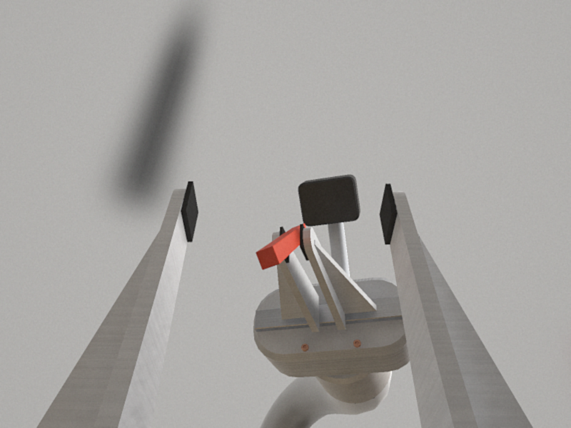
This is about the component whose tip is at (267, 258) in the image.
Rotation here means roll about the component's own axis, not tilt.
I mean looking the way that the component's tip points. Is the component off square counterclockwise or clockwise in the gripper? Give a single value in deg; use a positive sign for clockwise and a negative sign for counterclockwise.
12
